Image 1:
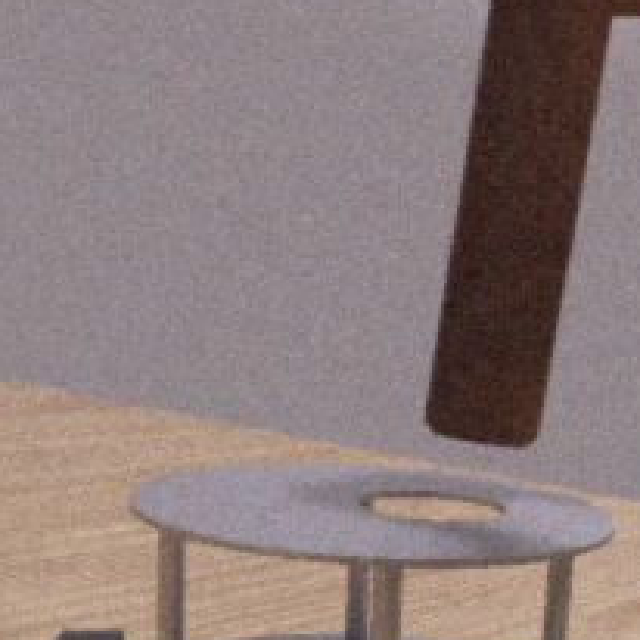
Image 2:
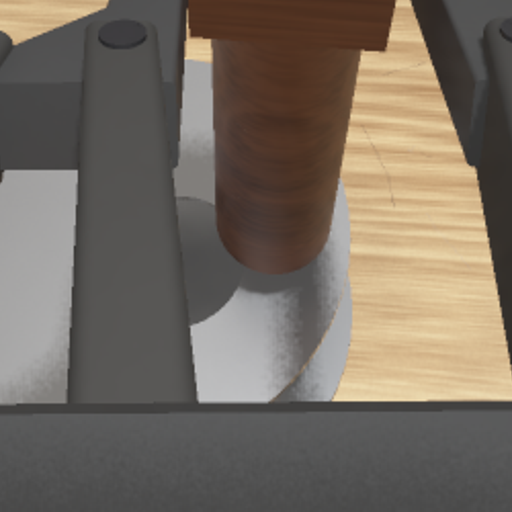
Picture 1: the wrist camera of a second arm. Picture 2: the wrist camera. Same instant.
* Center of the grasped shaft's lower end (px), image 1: (478, 439)
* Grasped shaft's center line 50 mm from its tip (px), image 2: (282, 90)
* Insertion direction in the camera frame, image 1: [-0.07, 0.95, 0.29]
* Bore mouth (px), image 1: (431, 504)
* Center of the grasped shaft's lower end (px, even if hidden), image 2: (273, 221)
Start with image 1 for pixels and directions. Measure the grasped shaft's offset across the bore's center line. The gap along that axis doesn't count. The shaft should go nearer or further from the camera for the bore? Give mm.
Nearer, 19.1 mm.
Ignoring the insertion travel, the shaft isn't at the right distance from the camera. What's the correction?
Bring it closer to the camera.
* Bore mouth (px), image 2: (176, 259)
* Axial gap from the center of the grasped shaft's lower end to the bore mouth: 10.0 mm
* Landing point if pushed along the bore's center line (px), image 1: (475, 489)
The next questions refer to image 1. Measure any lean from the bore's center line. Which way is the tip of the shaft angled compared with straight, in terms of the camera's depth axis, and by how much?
Toward the camera, 3°
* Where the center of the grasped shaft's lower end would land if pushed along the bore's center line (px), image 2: (276, 244)
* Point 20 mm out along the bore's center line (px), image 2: (163, 212)
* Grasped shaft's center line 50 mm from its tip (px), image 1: (522, 178)
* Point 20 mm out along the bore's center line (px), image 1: (437, 397)
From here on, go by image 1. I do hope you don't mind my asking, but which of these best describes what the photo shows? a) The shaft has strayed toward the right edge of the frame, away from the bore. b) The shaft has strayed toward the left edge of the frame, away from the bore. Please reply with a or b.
a
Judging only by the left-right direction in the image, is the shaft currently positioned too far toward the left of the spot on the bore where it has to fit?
No
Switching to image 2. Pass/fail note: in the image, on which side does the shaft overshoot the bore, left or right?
Right
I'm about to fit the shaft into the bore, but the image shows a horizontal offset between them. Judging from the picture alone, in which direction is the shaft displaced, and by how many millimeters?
Right, 20.8 mm.
